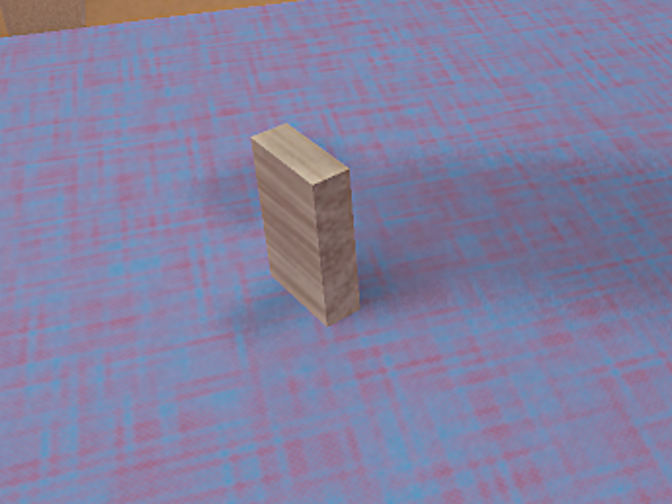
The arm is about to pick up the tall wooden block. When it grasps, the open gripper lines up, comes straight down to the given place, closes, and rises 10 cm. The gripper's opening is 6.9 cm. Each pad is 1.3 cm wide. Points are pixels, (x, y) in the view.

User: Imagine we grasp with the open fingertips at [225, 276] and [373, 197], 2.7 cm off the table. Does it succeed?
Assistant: Yes
